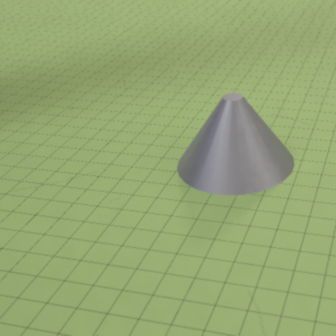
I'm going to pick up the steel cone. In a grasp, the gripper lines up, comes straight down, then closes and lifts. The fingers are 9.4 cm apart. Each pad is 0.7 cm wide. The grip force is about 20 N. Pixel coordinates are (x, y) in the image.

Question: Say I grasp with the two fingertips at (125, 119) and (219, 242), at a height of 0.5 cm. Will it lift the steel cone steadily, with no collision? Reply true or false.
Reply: false
